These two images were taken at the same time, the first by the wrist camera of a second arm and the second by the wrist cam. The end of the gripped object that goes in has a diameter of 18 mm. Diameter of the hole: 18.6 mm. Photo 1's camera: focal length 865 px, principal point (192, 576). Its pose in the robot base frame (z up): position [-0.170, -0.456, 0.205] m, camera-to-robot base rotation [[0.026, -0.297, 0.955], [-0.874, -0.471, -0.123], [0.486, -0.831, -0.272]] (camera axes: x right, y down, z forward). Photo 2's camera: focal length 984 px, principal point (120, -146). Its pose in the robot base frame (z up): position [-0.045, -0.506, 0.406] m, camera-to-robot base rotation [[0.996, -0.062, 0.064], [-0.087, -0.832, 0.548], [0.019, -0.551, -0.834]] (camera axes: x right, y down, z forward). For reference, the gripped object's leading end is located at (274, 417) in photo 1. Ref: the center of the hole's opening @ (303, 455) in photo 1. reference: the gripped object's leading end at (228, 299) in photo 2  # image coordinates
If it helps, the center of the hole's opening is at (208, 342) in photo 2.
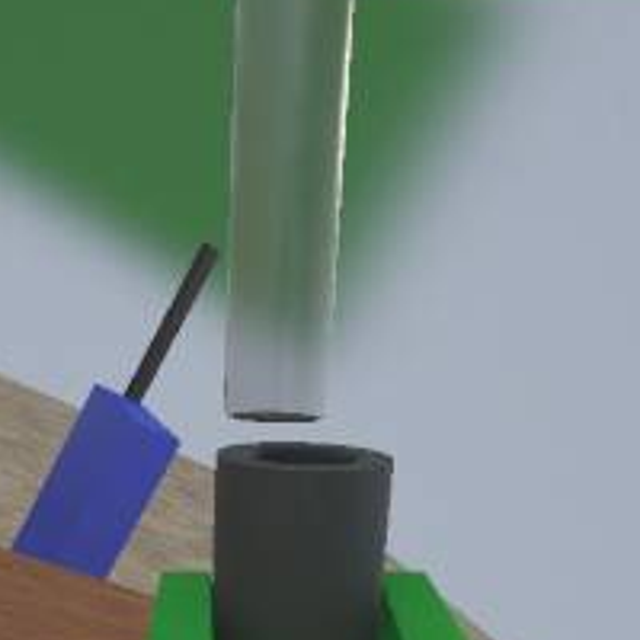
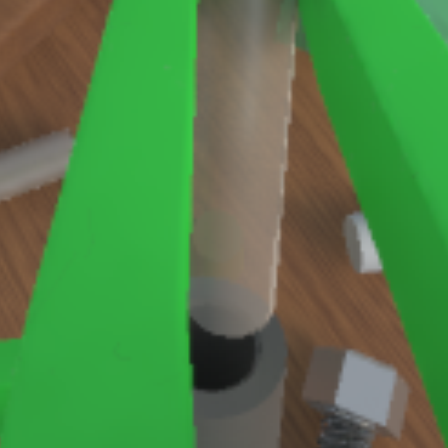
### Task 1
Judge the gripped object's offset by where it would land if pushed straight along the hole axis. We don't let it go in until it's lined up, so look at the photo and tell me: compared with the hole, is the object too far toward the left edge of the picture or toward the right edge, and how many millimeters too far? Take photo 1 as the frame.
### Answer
Toward the left edge, 5.4 mm

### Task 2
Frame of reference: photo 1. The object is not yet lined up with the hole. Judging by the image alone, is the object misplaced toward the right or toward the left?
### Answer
Toward the left

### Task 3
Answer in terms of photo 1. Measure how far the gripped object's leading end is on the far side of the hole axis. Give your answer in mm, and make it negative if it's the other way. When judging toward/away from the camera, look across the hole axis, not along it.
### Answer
+4.3

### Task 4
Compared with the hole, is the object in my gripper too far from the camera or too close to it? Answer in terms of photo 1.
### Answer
It's too far from the camera.

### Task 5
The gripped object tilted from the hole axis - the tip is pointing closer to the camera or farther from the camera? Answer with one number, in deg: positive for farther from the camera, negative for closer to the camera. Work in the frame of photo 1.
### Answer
0
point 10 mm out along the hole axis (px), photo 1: (307, 396)
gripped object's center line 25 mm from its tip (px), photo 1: (281, 266)
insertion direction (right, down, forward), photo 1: [-0.02, 0.95, 0.30]
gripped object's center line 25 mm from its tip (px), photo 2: (232, 211)
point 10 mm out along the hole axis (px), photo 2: (209, 309)
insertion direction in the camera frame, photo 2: [0.02, 0.88, 0.48]
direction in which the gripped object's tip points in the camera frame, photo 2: [0.02, 0.88, 0.48]
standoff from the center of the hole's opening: 5.8 mm
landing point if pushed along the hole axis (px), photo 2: (228, 318)
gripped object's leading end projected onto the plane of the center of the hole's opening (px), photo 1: (273, 450)
